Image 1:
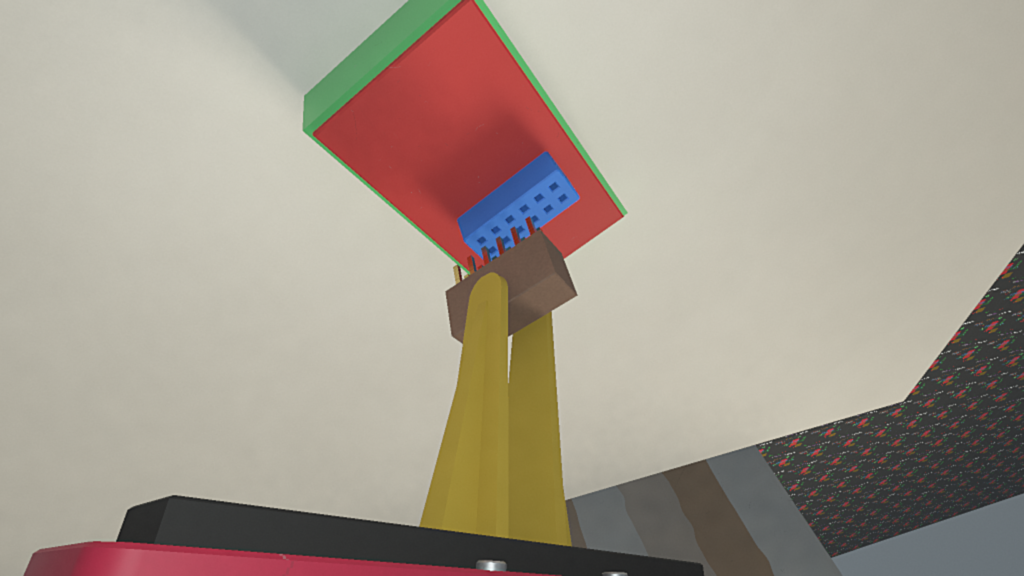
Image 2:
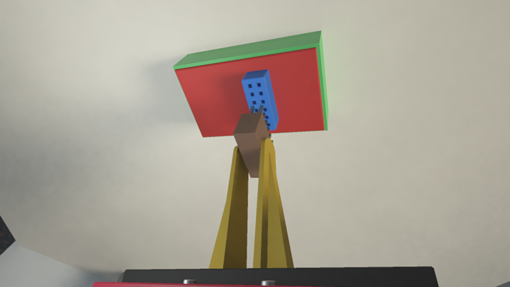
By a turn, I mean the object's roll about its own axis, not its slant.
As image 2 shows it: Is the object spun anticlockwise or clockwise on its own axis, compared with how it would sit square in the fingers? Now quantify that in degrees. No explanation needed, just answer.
12.0° clockwise
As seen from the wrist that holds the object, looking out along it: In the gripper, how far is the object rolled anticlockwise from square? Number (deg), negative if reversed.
-12.0
